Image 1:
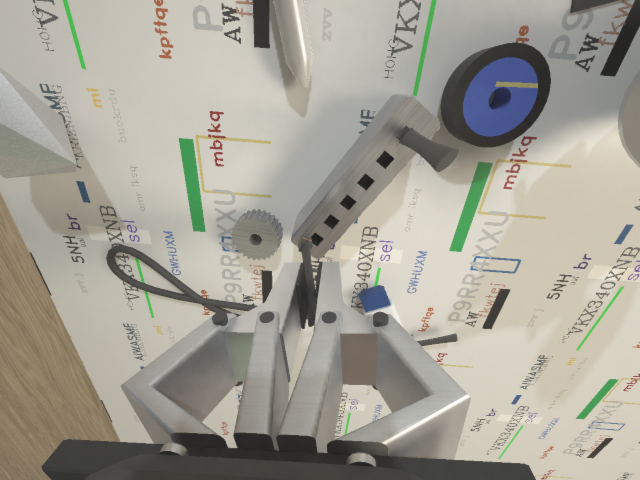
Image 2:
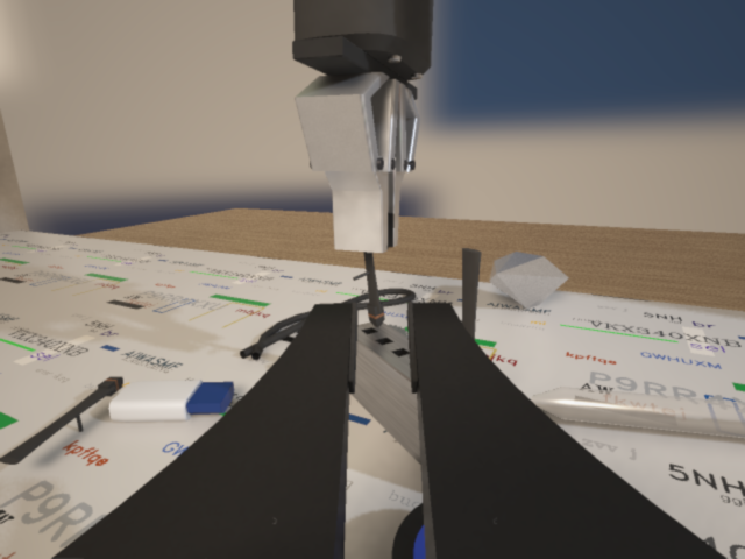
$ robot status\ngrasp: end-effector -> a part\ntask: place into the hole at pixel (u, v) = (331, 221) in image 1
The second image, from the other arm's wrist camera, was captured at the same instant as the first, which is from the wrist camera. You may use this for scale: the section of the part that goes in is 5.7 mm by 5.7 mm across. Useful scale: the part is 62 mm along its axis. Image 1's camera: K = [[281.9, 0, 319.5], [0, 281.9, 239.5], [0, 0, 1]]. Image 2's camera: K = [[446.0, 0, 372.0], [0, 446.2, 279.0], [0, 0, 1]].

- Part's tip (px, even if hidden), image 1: x=304, y=237
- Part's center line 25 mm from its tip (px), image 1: x=307, y=262
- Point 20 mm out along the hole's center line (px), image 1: x=331, y=238
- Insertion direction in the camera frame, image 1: [0.03, -0.47, 0.88]
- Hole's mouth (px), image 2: x=384, y=341
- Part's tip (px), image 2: x=377, y=325
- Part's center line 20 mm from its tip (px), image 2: x=373, y=289
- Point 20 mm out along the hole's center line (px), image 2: x=383, y=300
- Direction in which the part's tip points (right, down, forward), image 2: [0.12, 0.92, 0.38]
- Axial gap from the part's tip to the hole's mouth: 0 mm
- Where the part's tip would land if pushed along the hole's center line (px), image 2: x=377, y=326
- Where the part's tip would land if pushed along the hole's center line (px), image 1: x=304, y=237

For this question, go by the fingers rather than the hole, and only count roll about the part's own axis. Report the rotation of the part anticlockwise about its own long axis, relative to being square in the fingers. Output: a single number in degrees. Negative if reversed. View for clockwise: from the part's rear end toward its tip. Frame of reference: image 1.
-30.9

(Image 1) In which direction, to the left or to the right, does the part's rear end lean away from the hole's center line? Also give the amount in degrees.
Right, 8.3°

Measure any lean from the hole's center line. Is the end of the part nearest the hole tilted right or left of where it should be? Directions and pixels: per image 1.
left

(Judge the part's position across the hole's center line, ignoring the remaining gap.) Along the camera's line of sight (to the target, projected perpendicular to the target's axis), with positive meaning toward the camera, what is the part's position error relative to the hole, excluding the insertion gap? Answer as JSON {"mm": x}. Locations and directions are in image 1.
{"mm": -11}

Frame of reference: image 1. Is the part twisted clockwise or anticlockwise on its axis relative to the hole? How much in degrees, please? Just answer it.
Anticlockwise, 10.8°

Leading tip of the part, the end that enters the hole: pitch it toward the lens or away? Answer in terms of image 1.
Away

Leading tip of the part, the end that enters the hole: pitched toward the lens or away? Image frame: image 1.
Toward the lens

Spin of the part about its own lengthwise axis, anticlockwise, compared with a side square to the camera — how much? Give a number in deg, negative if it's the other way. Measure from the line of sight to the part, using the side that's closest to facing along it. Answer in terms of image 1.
-31.0

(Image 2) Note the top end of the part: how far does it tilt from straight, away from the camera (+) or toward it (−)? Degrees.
-6.4°
